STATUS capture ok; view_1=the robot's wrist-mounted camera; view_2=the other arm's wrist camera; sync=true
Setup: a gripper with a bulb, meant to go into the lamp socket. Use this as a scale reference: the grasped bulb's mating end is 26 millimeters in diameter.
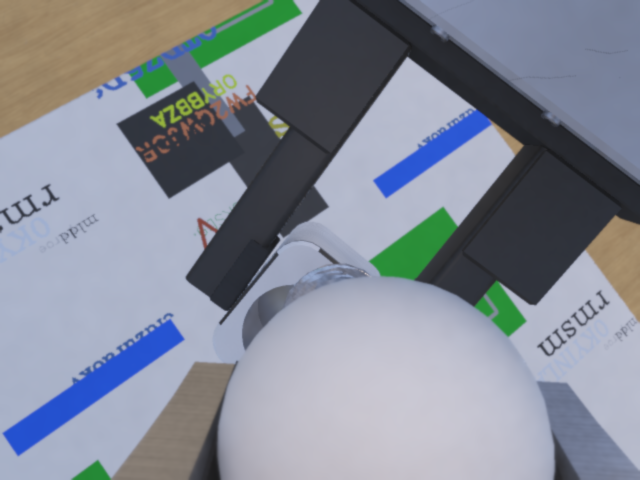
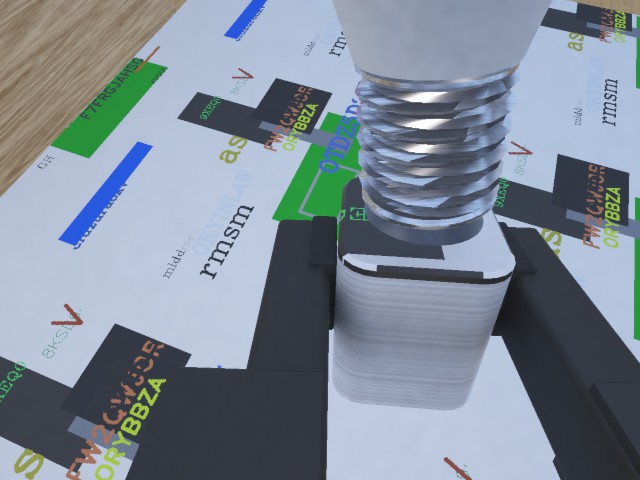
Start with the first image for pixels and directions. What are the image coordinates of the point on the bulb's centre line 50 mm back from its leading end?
[374, 421]
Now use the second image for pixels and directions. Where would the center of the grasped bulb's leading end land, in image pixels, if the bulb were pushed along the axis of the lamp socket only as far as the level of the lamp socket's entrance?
[417, 246]
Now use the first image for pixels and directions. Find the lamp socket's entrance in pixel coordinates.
[293, 335]
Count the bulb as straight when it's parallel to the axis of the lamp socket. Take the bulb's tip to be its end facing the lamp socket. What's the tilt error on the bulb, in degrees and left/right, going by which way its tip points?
7.5° left
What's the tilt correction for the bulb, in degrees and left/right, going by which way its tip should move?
7.5° right
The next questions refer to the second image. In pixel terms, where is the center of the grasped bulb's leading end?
[427, 192]
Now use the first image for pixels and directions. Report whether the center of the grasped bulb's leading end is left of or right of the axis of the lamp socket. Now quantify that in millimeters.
right, 9 mm
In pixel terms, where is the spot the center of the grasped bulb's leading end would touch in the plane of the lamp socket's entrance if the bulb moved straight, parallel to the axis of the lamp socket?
[336, 301]
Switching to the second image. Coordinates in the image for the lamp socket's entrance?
[422, 211]
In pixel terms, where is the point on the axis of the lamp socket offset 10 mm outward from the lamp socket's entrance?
[429, 173]
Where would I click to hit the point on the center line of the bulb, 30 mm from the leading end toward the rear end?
[437, 23]
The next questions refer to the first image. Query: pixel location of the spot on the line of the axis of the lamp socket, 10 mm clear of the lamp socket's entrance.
[289, 349]
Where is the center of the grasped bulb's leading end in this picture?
[335, 315]
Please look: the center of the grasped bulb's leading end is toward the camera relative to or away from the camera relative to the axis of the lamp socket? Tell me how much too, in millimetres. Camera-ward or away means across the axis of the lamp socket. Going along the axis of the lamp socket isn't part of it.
toward, 11 mm
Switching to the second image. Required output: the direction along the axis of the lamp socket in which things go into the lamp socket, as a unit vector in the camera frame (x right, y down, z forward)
[-0.02, 0.82, 0.57]
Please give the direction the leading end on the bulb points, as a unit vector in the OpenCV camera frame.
[0.09, 0.78, 0.61]
